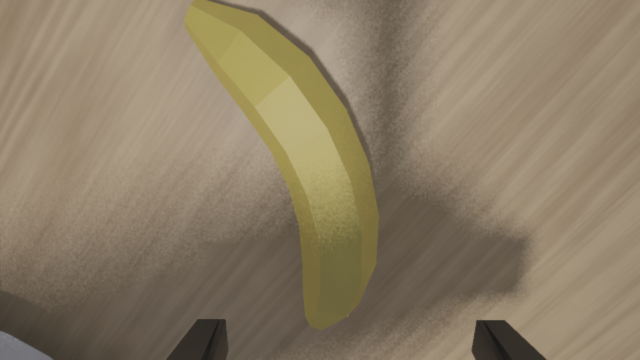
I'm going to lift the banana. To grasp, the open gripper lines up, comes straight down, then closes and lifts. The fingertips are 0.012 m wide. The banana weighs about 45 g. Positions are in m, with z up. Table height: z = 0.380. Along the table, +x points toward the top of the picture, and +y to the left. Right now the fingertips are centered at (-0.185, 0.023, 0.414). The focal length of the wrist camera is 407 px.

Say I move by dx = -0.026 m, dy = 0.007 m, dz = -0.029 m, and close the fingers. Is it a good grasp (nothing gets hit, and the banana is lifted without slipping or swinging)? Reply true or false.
false
